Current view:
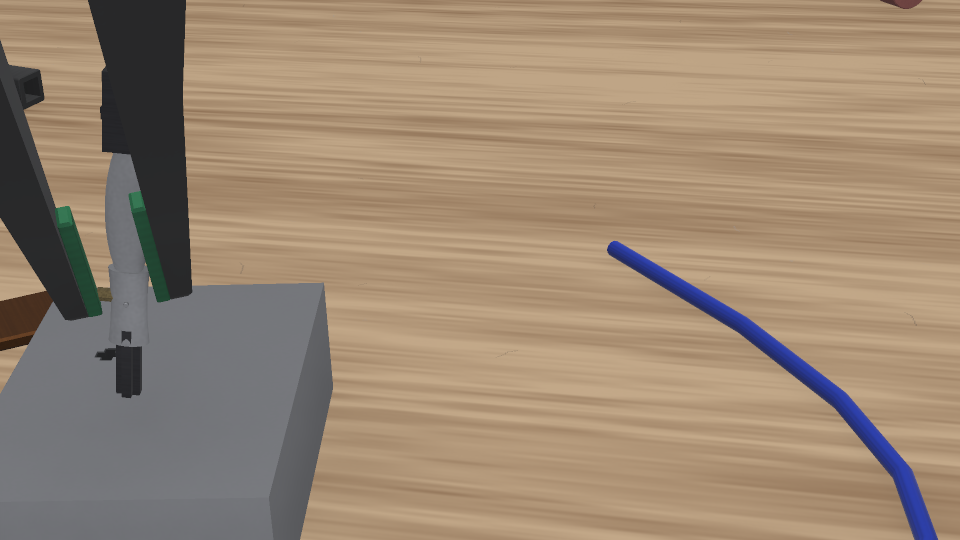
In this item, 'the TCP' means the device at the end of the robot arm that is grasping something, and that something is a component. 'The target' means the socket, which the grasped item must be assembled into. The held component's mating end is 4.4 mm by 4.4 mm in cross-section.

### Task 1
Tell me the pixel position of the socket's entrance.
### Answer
[108, 354]

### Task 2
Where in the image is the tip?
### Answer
[129, 392]

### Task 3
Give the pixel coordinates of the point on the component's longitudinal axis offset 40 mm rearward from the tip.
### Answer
[129, 192]

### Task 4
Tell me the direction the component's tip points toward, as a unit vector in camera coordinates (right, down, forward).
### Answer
[-0.09, 0.90, 0.43]

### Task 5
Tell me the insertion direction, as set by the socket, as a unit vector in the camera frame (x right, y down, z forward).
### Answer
[0.04, 0.90, 0.43]

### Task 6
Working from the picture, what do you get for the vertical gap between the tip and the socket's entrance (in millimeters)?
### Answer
4 mm

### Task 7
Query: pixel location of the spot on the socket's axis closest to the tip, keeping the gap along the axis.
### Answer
[105, 335]

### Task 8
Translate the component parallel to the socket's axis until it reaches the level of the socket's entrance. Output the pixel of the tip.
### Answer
[131, 411]

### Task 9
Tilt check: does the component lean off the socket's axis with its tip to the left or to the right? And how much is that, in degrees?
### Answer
left, 7°

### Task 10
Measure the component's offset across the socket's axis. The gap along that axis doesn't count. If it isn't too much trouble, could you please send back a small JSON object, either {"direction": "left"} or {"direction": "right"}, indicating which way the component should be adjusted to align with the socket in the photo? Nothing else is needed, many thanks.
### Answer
{"direction": "left"}

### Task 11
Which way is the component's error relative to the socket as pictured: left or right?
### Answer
Right

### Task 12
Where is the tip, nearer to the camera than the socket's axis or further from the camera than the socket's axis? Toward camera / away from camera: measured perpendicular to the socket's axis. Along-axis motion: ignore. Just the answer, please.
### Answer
nearer

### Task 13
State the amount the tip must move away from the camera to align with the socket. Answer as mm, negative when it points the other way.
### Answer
+24

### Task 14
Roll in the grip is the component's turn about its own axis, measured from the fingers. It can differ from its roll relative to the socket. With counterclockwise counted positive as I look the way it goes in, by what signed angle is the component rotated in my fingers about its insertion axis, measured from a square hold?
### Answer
-16°

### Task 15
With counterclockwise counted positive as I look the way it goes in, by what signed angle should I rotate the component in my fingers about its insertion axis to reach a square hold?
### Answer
16°

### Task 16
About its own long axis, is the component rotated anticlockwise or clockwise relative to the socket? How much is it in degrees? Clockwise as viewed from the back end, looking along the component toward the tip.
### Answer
clockwise, 1°

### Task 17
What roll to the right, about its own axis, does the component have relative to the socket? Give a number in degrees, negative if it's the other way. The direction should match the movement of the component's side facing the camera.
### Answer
-1

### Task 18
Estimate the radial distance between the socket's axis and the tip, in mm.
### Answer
24 mm
